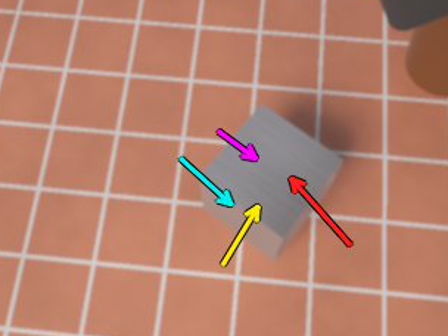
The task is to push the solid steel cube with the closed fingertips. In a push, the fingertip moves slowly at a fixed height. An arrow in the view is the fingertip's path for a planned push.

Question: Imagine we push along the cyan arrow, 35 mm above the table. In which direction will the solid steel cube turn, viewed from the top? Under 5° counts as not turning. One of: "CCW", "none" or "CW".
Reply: CCW
